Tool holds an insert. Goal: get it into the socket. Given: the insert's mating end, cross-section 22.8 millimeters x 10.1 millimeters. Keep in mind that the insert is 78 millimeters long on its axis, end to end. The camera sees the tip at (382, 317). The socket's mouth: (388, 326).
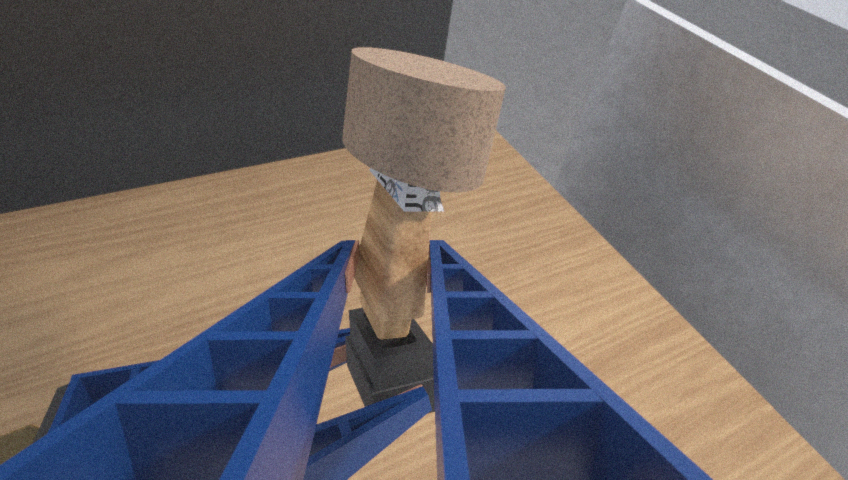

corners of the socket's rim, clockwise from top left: (361, 313), (393, 307), (418, 341), (382, 349)
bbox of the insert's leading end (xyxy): [359, 298, 408, 339]
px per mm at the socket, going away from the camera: 1.6
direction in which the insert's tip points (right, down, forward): [-0.17, 0.89, 0.42]
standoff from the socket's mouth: 3.7 mm
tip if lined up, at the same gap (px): (388, 316)
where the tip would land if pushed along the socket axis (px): (382, 327)

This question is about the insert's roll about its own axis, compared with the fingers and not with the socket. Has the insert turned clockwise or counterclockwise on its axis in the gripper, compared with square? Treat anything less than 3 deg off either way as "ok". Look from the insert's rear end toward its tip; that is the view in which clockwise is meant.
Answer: counterclockwise

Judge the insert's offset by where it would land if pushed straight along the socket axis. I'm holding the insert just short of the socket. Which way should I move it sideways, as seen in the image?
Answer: Right.

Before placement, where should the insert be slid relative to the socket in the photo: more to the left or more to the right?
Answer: It should be slid more to the right.

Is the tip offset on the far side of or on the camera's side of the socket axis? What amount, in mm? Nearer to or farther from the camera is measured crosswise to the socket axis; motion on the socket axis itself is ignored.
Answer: 0.5 mm to the camera's side

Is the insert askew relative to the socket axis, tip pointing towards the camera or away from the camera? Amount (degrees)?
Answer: 5 deg away

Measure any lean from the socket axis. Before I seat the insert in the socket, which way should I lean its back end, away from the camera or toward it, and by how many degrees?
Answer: Away from the camera, by 5 degrees.
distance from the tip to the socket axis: 2.0 mm
